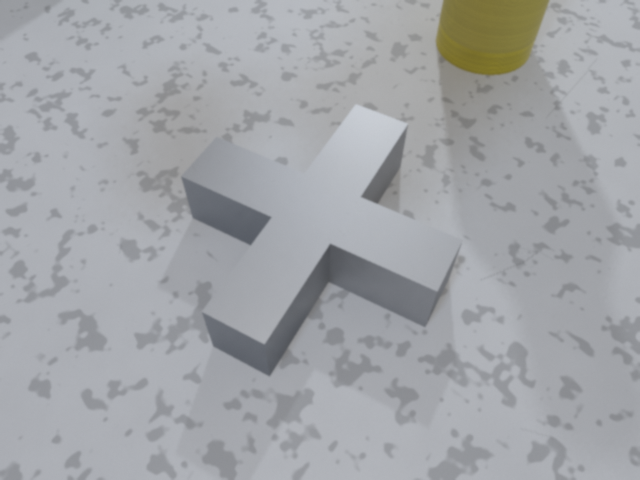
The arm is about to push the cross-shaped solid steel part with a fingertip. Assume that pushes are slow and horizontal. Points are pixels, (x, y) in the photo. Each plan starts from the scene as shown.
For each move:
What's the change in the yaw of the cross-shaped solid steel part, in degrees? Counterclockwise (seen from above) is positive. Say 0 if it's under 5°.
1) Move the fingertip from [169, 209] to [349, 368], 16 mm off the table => 58
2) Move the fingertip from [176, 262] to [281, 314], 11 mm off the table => 27
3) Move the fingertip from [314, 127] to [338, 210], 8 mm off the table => -27
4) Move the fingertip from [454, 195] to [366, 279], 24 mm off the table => -33
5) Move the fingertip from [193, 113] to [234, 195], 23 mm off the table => 19
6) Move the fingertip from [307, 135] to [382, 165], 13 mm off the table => -30
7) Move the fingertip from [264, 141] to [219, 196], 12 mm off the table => 28
